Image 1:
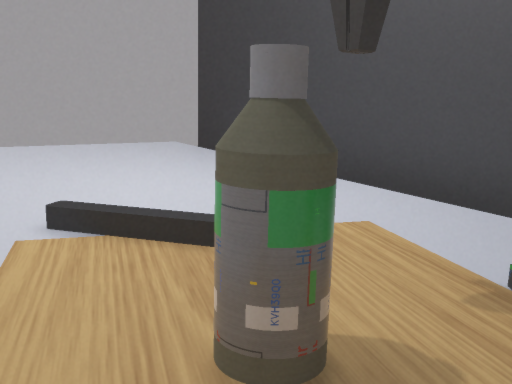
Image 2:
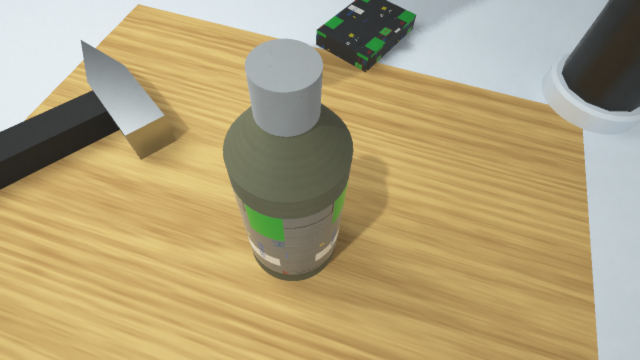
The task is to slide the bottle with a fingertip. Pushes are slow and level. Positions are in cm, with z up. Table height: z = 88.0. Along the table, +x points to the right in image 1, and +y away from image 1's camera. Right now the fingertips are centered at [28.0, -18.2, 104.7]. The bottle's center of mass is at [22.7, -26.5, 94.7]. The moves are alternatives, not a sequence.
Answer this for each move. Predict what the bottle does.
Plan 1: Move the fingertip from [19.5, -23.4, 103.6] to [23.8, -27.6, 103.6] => It starts to tip over.
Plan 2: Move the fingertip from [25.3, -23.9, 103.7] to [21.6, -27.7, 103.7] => It starts to tip over.
